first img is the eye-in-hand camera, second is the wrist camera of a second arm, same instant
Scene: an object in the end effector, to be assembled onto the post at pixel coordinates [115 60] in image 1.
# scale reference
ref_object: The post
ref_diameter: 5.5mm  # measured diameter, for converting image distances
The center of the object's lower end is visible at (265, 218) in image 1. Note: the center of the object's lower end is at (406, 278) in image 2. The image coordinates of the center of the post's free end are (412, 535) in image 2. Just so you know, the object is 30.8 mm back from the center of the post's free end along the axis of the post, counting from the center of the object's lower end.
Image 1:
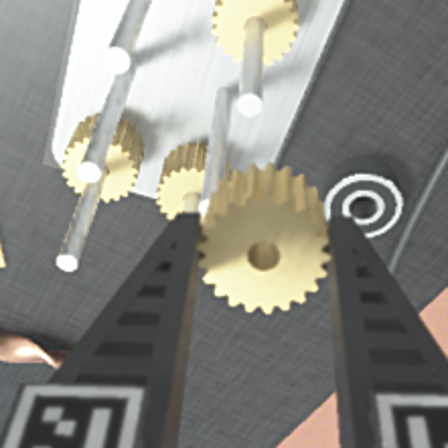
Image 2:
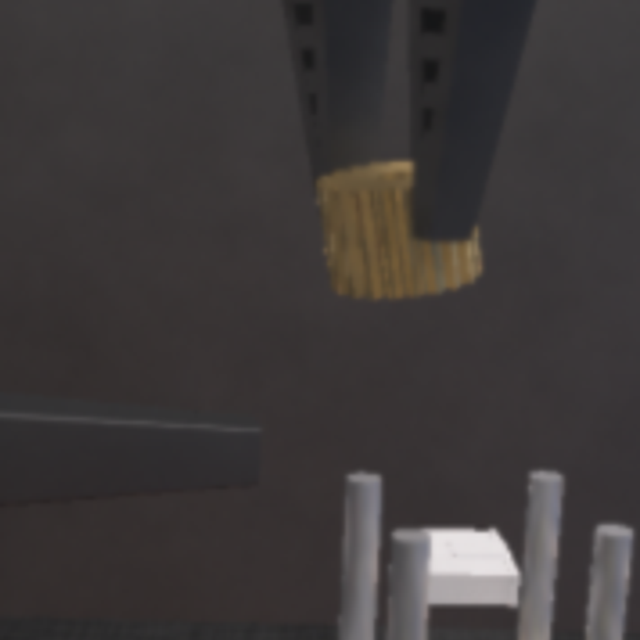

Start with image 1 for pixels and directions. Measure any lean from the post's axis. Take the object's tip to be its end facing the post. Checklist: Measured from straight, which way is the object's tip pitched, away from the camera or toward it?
The tip is pitched 12° away from the camera.
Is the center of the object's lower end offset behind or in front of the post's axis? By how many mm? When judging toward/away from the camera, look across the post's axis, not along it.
behind, 11 mm
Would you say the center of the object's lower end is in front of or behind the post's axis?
behind
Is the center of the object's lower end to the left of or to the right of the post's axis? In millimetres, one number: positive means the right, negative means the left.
36
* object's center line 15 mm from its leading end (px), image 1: (263, 253)
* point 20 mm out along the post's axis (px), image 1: (97, 105)
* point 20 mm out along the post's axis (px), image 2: (420, 395)
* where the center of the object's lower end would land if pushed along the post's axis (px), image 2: (396, 466)
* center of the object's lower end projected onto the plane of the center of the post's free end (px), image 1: (267, 139)
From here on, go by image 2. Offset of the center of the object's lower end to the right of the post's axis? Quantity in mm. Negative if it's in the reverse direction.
-3
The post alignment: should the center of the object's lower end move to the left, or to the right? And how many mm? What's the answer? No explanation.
right, 3 mm
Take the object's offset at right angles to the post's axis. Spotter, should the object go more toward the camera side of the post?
Yes
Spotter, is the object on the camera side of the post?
No
